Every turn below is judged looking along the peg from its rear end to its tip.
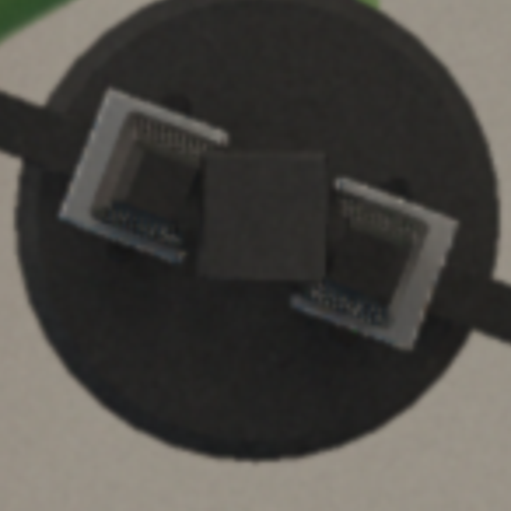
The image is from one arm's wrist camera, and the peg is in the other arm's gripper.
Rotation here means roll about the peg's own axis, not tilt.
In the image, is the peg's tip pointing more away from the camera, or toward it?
Toward
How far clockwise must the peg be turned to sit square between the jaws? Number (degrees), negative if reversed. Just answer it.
-20
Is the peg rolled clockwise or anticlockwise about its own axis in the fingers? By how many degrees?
Clockwise, 20 deg
